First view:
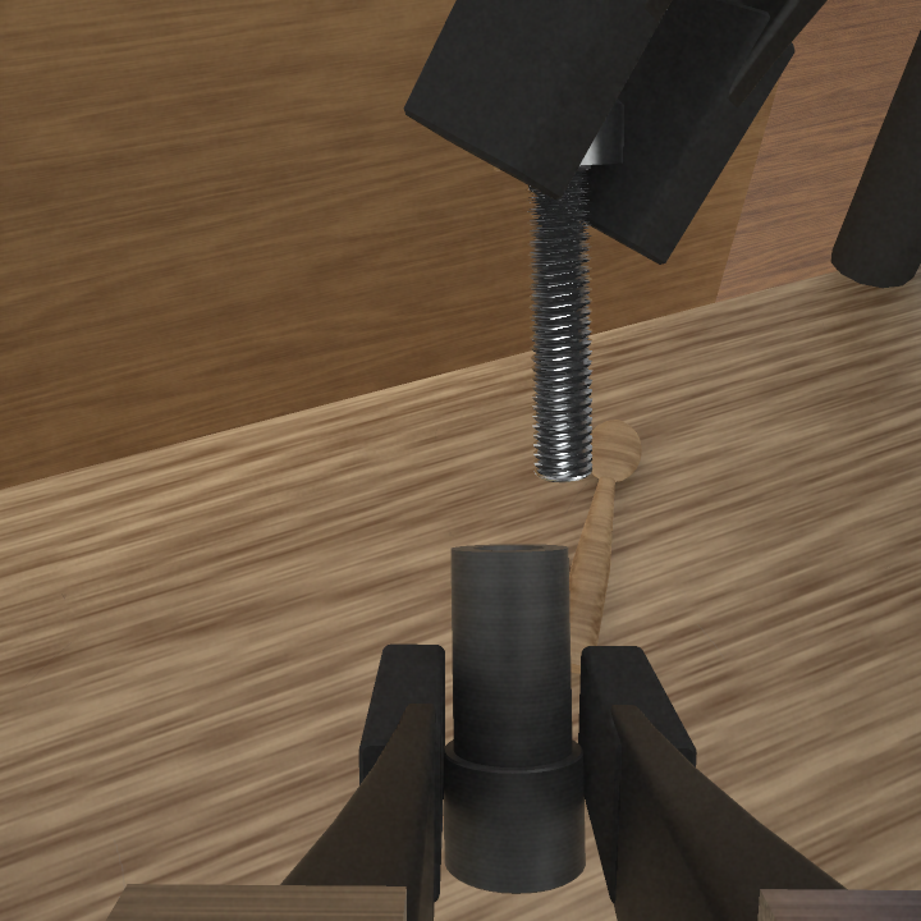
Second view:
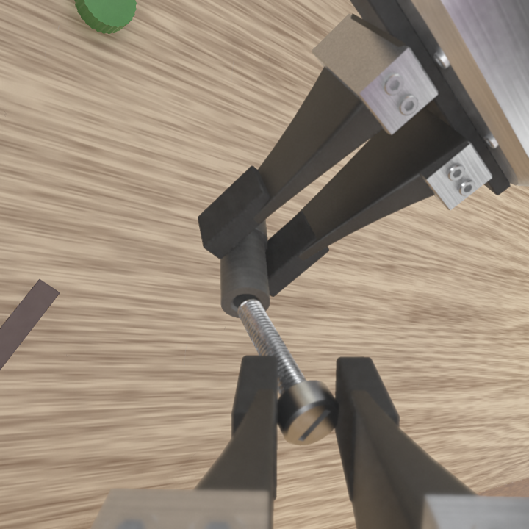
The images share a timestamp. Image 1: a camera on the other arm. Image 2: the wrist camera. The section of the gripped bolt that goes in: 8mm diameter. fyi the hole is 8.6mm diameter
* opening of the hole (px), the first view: [509, 547]
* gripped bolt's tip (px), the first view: [563, 473]
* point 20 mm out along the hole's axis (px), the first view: [507, 407]
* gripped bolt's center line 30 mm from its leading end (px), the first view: [559, 242]
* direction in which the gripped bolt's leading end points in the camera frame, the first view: [0.05, 0.95, 0.32]
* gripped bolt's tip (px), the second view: [249, 309]
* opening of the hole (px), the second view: [245, 303]
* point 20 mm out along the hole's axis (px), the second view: [248, 353]
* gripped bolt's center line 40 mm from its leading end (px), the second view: [303, 406]
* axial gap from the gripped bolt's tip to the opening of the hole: 1.0 cm
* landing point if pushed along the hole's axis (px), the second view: [247, 283]
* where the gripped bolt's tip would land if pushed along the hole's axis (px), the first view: [564, 550]
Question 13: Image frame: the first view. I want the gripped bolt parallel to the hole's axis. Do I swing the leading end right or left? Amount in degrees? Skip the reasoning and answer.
0°
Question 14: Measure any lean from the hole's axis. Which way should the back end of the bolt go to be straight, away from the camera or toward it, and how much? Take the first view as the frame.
Away from the camera, 21 degrees.
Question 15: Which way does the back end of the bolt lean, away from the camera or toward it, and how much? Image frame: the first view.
Toward the camera, 21 degrees.
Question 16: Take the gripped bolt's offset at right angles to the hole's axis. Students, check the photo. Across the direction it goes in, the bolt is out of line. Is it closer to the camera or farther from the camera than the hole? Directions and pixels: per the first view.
Closer
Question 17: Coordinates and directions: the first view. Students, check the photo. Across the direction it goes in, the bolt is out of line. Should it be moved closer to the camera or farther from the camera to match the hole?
Farther
